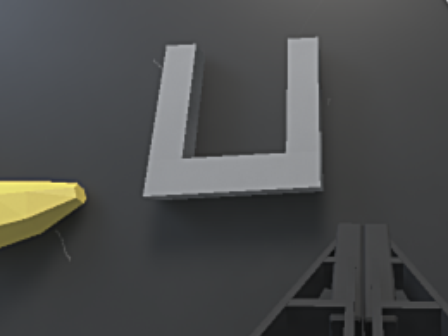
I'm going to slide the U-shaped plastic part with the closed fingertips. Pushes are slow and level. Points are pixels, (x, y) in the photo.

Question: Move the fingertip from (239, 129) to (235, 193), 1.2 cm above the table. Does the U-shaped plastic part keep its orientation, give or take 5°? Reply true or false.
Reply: true
